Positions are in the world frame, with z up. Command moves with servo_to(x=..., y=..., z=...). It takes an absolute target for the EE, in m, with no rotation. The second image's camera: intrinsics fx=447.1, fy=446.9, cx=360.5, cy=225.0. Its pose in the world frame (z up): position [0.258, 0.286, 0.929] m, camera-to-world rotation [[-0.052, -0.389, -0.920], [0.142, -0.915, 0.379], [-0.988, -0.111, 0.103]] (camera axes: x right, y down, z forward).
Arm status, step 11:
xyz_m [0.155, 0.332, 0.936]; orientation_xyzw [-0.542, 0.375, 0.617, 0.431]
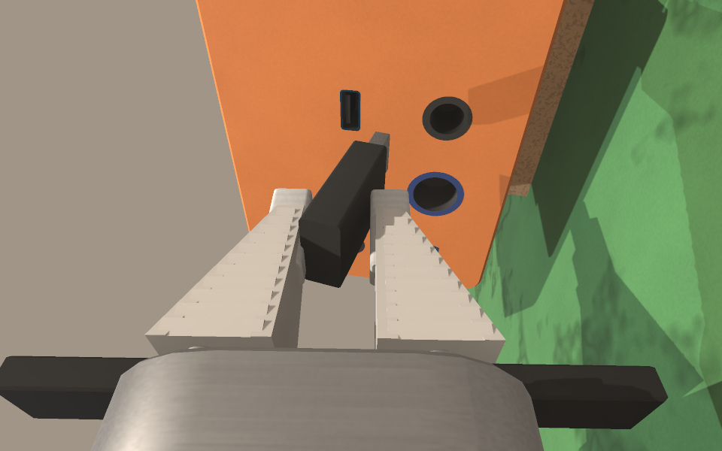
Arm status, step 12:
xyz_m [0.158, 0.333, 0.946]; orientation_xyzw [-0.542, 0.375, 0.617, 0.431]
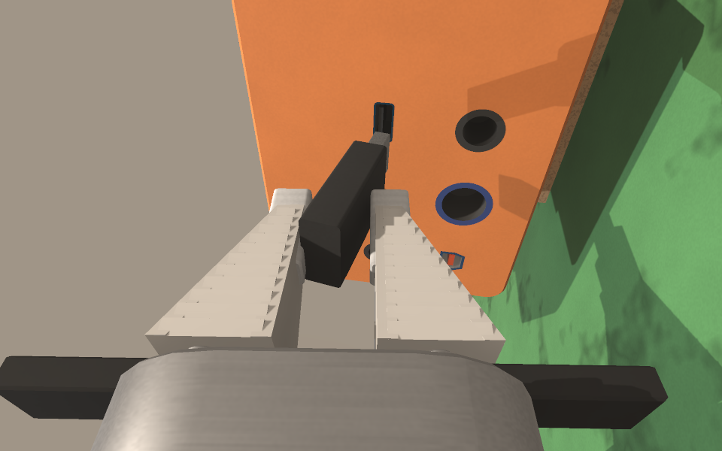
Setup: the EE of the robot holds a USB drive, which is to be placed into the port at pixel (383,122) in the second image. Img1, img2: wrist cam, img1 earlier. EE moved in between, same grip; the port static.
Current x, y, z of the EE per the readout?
[0.158, 0.333, 0.946]
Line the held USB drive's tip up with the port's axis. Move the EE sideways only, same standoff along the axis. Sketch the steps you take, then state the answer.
Now at [0.158, 0.333, 0.946]
Move by [0.002, 0.001, 0.001]
x: 0.158 + 0.002 = 0.160
y: 0.333 + 0.001 = 0.334
z: 0.946 + 0.001 = 0.947
Answer: servo_to(x=0.160, y=0.334, z=0.947)
